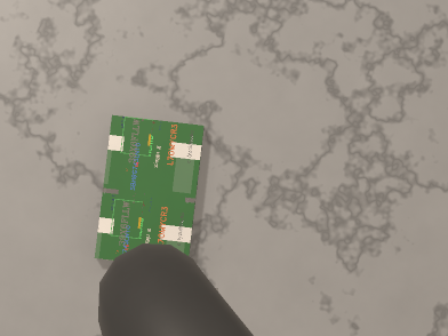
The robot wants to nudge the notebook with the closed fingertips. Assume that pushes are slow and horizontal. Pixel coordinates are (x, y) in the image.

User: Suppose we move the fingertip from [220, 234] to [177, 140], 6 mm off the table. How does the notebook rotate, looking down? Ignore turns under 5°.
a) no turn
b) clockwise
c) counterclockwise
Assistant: c

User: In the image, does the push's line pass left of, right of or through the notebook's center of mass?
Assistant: Right of it

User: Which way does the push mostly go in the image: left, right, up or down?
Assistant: up
